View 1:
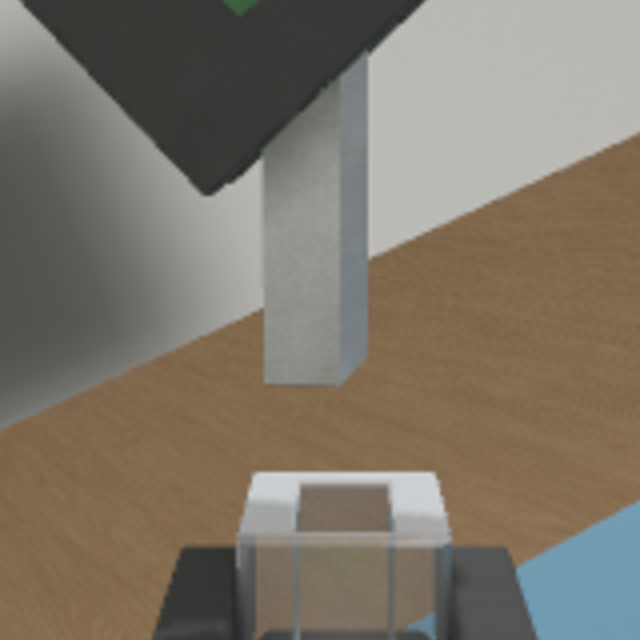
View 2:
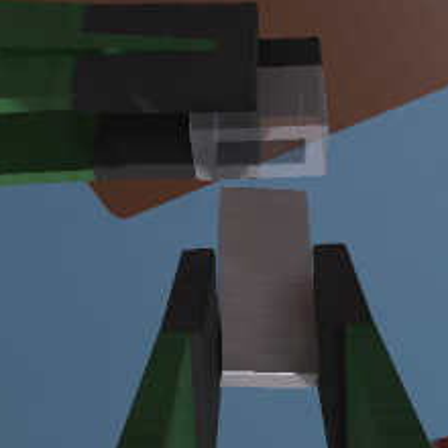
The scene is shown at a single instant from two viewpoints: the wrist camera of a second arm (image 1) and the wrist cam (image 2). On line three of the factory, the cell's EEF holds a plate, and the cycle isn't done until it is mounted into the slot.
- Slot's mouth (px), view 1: [344, 505]
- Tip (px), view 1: [318, 371]
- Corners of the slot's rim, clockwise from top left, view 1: [300, 482], [389, 482], [395, 531], [294, 531]
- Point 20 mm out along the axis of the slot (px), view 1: [344, 275]
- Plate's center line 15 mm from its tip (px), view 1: [317, 195]
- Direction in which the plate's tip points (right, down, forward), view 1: [0.00, 0.99, 0.16]
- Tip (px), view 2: [261, 196]
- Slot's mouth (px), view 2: [260, 153]
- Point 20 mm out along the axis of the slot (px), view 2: [263, 240]
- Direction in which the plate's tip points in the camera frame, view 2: [-0.03, -0.80, 0.59]
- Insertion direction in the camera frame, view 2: [-0.03, -0.80, 0.59]
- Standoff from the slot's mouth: 12 mm
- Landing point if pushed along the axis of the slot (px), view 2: [259, 147]
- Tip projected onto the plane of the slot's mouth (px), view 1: [318, 505]
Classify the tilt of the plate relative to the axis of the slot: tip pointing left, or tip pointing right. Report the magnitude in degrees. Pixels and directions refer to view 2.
0°
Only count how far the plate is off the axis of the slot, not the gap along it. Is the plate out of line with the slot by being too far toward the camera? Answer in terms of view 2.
Yes
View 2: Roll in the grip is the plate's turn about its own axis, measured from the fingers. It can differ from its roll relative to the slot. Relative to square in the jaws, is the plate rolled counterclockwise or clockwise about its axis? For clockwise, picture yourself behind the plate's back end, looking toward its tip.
Clockwise
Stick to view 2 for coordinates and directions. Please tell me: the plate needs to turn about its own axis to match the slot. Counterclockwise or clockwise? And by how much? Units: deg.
8° counterclockwise
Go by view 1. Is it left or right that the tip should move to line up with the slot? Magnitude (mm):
2 mm right
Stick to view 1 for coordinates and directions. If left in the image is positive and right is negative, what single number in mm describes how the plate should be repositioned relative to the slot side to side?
-2 mm
